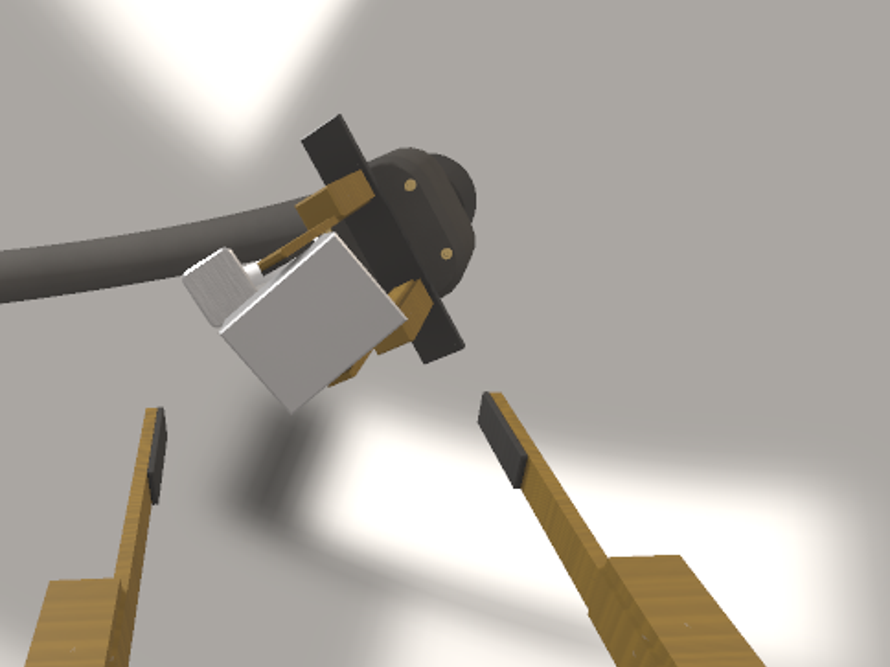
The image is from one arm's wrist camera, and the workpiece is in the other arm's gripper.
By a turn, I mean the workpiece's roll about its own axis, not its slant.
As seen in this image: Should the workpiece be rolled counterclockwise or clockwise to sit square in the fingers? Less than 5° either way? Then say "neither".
Clockwise

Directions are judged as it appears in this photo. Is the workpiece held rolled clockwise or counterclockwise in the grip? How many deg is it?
11° counterclockwise

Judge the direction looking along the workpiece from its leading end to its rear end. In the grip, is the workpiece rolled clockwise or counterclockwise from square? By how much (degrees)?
11° counterclockwise
